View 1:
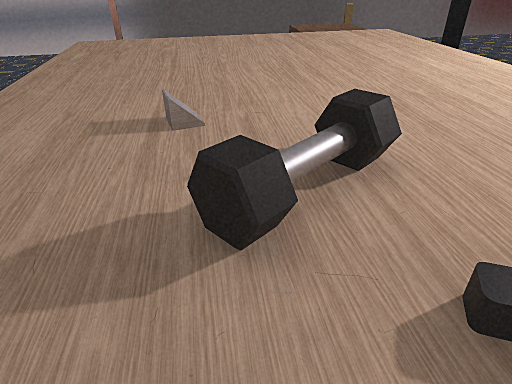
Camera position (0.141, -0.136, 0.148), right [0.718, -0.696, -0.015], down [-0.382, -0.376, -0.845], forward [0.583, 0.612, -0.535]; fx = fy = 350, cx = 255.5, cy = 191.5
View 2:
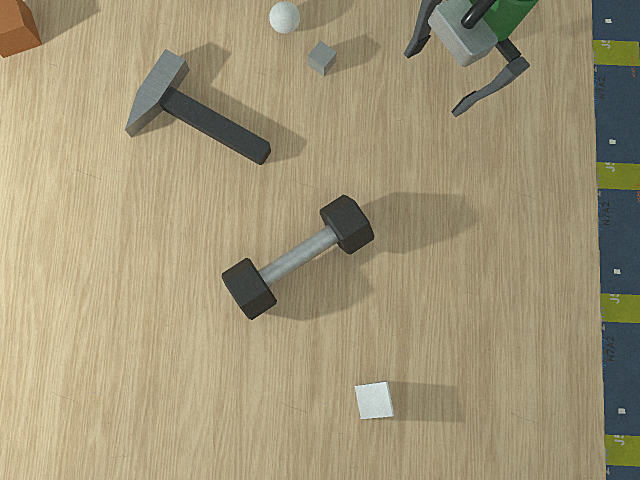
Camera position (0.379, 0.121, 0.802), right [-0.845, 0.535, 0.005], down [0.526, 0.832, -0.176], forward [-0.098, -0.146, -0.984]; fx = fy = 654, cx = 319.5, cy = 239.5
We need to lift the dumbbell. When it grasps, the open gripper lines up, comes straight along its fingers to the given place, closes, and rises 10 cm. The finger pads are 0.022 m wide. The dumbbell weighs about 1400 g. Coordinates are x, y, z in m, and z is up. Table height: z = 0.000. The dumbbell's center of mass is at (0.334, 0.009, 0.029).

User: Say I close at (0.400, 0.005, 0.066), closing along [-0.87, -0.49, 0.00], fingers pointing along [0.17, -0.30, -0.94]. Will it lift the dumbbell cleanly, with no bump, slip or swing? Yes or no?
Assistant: No
